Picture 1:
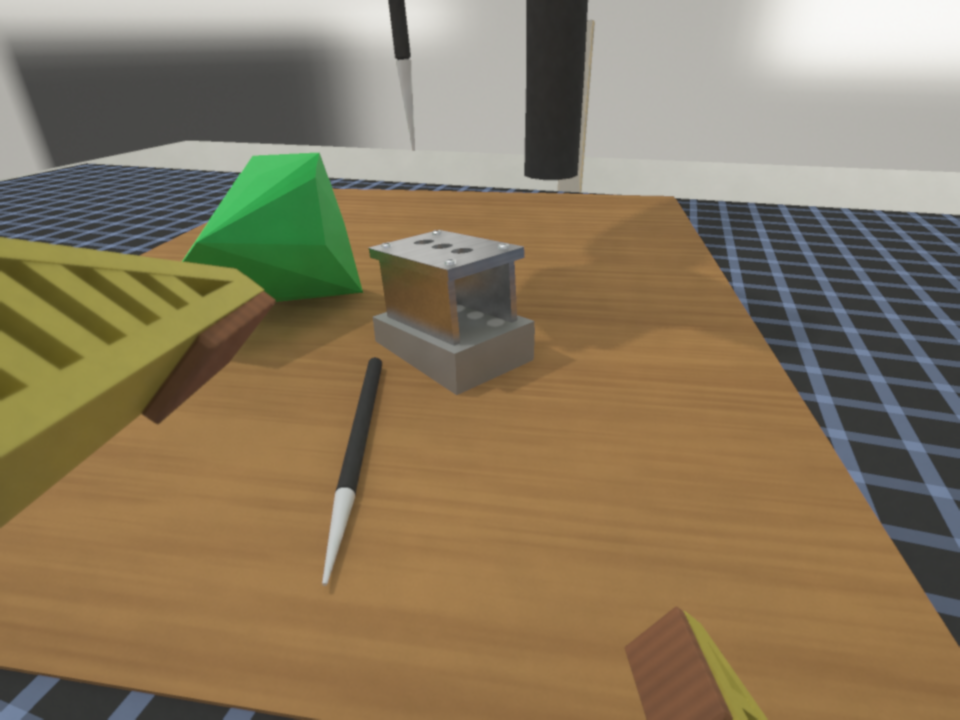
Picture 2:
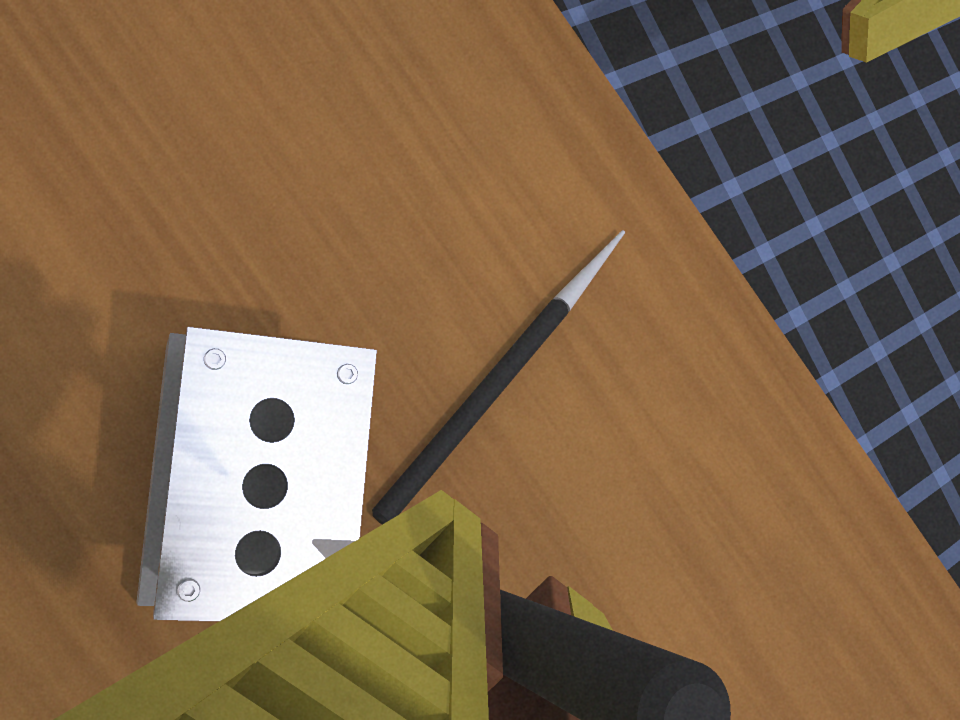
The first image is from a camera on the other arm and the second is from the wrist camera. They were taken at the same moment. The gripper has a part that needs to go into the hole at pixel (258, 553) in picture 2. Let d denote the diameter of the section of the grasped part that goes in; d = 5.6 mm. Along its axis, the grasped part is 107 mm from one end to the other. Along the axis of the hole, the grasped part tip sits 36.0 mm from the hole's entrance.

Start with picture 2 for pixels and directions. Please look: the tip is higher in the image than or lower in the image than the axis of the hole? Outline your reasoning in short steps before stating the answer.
Tip at x=315, y=542, hole at x=258, y=553
Gap along the axis ≈ 36.0 mm
Pushed straight in, it lands at x=280, y=524
Its miss has a component of 27.8 px toward the top of the picture
Scale that way ≈ 5.35 px/mm
Offset = 27.8 / 5.35 = 5.2 mm
Answer: Higher
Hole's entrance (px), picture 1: x=424, y=241
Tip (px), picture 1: x=413, y=150
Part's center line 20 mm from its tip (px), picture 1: x=407, y=92
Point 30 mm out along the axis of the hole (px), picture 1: x=415, y=165
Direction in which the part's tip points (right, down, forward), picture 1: [0.08, 0.90, 0.42]
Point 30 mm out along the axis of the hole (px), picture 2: x=282, y=572
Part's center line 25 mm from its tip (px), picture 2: x=351, y=558
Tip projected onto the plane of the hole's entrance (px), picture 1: x=424, y=245
